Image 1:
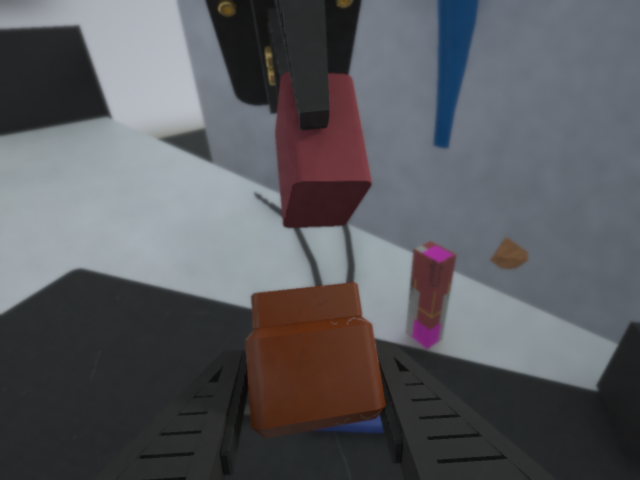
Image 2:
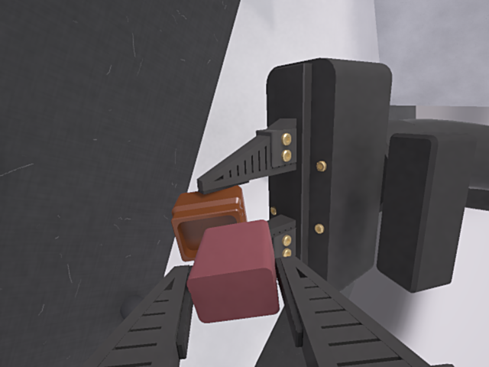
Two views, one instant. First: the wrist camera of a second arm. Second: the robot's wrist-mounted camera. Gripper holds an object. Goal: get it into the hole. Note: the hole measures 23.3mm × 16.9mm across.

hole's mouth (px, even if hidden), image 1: (300, 296)
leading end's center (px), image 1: (323, 207)
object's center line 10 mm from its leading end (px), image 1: (317, 164)
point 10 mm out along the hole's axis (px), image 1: (295, 252)
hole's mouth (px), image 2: (209, 237)
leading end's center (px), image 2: (239, 243)
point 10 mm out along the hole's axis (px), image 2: (207, 252)
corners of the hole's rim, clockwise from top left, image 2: (175, 222), (235, 213), (242, 250), (185, 258)
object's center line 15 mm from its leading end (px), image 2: (236, 272)
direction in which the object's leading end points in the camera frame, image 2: [0.04, -0.34, 0.94]
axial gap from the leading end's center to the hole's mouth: 15.7 mm
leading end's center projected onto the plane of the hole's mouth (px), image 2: (238, 220)
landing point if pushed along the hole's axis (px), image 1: (333, 284)
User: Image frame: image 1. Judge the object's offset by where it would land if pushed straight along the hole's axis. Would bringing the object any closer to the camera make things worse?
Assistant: Yes
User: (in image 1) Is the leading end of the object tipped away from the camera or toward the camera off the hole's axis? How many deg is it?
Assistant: 3.9° toward
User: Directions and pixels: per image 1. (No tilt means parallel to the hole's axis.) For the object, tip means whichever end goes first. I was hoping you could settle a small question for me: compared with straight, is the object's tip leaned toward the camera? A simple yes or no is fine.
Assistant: Yes
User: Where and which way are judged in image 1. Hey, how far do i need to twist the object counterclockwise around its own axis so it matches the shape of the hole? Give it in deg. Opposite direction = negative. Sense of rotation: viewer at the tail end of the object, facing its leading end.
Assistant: -3.3
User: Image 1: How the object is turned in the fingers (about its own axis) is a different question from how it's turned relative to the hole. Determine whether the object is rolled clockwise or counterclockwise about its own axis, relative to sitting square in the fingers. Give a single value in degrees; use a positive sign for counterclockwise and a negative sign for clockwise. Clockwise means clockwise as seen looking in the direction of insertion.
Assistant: 9.2
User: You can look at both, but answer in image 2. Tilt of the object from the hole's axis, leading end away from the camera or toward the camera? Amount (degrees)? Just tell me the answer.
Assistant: 0.2° away
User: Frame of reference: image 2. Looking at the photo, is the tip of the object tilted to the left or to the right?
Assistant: To the right.
